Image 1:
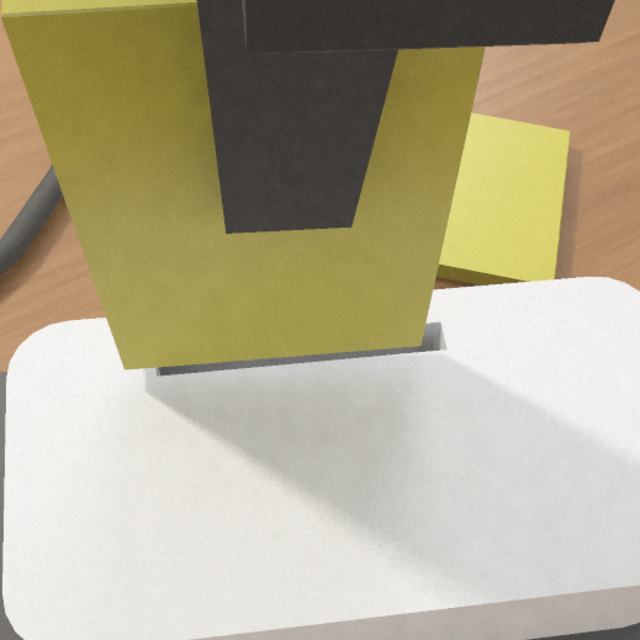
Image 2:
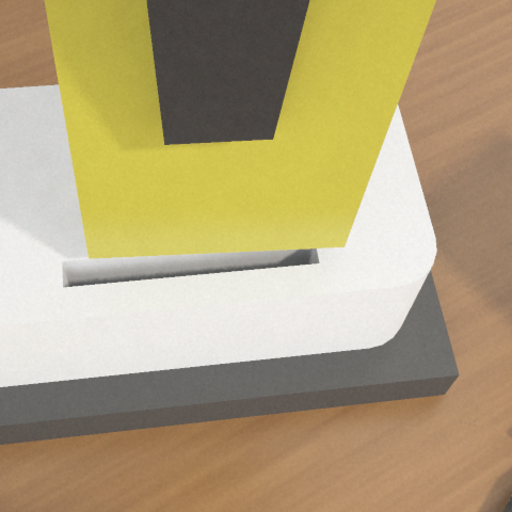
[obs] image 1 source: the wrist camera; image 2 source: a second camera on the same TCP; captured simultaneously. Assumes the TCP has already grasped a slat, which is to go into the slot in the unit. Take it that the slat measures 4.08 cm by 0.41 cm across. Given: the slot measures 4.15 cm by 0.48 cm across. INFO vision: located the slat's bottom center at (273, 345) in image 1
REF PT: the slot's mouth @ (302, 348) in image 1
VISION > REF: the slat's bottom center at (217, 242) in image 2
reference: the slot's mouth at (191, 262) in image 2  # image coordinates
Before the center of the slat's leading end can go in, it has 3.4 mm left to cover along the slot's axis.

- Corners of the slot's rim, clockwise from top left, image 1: (154, 347), (440, 321), (447, 349), (156, 376)
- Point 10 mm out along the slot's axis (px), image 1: (304, 309)
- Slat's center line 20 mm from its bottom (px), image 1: (267, 259)
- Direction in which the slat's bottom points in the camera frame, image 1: [-0.01, 0.45, 0.89]
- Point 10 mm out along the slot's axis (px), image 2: (191, 229)
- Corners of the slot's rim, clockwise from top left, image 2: (62, 261), (314, 238), (319, 263), (63, 287)
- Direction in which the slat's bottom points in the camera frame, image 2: [-0.08, 0.46, 0.88]
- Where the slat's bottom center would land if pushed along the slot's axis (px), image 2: (217, 253)
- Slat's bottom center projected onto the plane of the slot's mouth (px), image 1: (272, 358)
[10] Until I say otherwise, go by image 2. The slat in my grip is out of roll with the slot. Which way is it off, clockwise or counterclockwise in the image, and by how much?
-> Clockwise, by 1.8°.
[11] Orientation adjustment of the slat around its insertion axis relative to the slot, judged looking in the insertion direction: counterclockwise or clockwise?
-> counterclockwise
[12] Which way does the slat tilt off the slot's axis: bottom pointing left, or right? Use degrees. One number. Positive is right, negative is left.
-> -2.0
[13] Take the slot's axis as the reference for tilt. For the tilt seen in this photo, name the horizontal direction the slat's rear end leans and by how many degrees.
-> Right, 2.0°
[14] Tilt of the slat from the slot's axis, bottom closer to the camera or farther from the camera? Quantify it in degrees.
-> Closer, 0.3°
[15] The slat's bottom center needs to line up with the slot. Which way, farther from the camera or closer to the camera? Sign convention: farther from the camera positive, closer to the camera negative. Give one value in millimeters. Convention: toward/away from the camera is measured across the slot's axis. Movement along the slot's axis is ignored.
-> -1.7
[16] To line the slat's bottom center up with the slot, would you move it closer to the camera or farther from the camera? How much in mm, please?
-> Closer, 1.7 mm
